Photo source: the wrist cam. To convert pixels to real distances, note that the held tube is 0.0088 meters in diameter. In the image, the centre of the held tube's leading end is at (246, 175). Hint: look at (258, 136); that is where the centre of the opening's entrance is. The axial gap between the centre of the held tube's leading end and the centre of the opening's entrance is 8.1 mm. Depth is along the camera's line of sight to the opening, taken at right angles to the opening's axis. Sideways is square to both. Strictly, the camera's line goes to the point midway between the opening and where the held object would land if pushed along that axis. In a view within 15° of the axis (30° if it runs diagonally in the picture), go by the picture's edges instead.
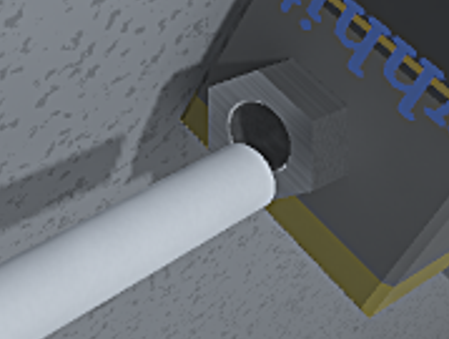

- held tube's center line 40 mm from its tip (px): (40, 289)
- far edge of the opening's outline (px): (234, 147)
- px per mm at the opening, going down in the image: 7.5

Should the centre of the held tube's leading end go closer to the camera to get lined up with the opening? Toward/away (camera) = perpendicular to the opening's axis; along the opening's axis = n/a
no

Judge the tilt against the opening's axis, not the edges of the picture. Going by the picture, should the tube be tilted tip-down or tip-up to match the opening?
tip-down

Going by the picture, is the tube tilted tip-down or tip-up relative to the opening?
tip-up
